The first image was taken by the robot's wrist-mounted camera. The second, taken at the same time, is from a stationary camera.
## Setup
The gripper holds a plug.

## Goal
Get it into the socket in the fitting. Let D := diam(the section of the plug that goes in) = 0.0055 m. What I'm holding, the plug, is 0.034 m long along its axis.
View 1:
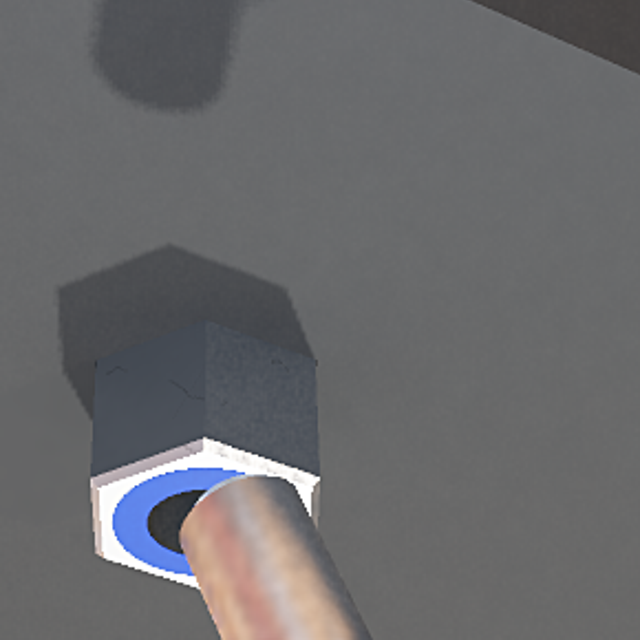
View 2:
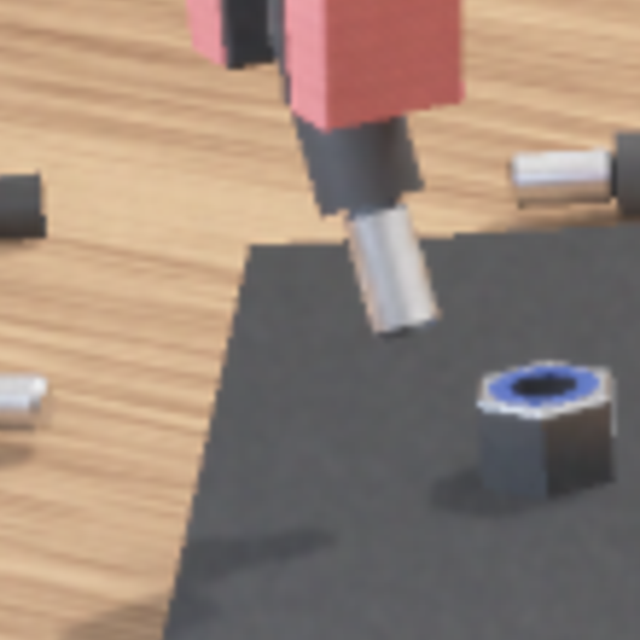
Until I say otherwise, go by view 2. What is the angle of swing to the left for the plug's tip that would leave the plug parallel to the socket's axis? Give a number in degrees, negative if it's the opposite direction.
11
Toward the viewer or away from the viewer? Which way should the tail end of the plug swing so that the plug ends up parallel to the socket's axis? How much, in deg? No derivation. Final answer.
Toward, 18°
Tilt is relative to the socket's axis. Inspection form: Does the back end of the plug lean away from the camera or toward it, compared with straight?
The back end leans 18° away from the camera.
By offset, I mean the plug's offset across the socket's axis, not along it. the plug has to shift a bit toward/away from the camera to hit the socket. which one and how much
away, 3.7 mm
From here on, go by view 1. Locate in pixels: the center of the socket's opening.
(205, 523)
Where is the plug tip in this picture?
(233, 505)
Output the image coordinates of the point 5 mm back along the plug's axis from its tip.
(276, 597)
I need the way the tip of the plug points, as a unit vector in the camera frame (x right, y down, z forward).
[-0.35, -0.61, 0.71]
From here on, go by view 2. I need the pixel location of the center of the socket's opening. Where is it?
(544, 386)
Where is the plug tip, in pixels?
(408, 334)
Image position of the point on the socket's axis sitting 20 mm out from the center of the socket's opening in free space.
(527, 154)
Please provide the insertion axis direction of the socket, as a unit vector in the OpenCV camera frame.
[0.08, 0.92, 0.37]
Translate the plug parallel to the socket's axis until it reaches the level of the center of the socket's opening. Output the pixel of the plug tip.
(414, 412)
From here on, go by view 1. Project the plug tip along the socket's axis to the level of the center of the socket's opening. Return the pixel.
(232, 378)
